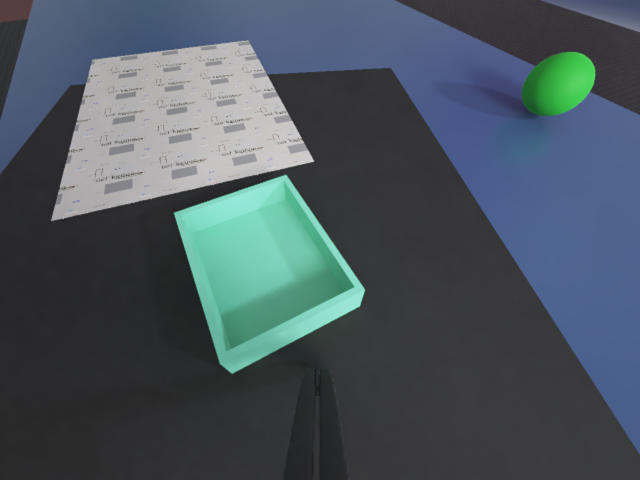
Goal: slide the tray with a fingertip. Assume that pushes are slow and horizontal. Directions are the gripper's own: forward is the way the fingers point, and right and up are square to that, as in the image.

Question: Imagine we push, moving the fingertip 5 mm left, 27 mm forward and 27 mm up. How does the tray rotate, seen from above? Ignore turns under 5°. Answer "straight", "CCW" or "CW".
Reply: CCW
